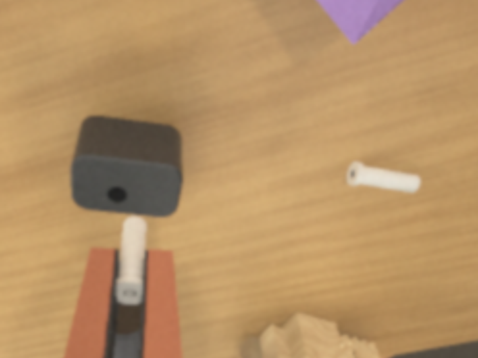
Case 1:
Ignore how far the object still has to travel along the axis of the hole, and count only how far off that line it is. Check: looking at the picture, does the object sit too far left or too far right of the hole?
Too far right
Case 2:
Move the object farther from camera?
Yes
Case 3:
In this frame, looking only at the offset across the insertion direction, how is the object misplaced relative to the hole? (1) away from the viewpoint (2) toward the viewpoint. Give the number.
2
